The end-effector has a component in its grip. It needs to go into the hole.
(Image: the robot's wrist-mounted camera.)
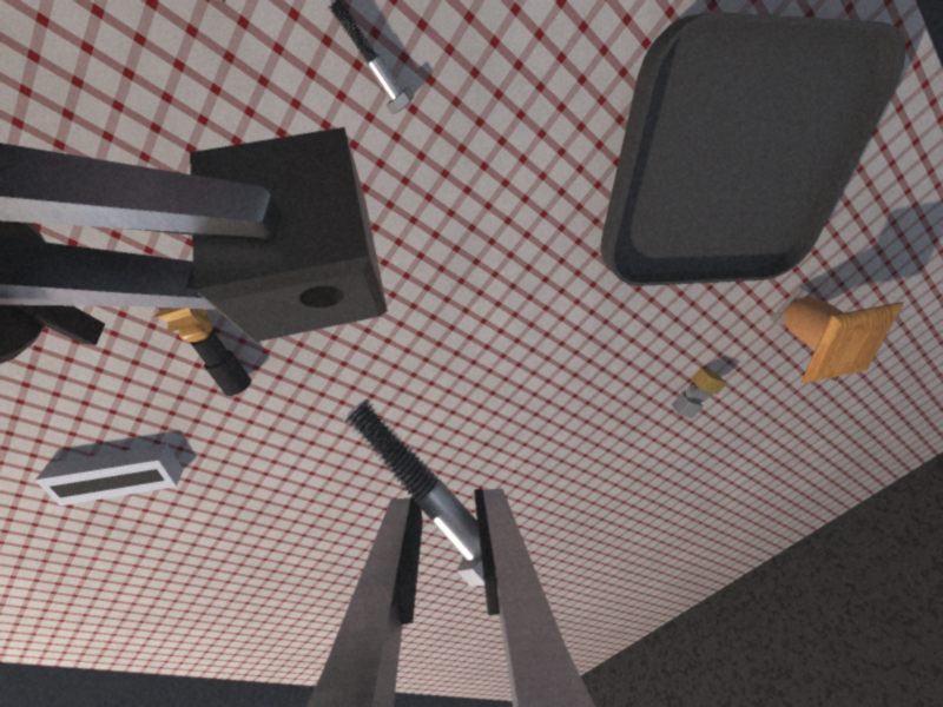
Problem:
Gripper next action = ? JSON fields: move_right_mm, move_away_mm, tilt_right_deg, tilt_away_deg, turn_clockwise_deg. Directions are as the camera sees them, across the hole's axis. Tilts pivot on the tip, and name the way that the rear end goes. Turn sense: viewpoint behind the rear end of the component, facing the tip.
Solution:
{"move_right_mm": -3.4, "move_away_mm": -21.7, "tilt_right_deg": -32, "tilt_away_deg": -10, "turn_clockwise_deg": 0}
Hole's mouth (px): (321, 297)
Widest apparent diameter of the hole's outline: 45 px
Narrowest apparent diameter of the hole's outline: 22 px
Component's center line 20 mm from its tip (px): (411, 472)
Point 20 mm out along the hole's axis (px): (335, 389)
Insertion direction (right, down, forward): [-0.23, -0.91, 0.34]
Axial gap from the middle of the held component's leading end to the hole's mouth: 18.3 mm
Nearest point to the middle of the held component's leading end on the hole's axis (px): (333, 381)
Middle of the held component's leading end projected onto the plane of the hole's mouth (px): (344, 338)
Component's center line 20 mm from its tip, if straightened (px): (368, 495)
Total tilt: 33°
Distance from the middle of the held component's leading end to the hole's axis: 22.0 mm
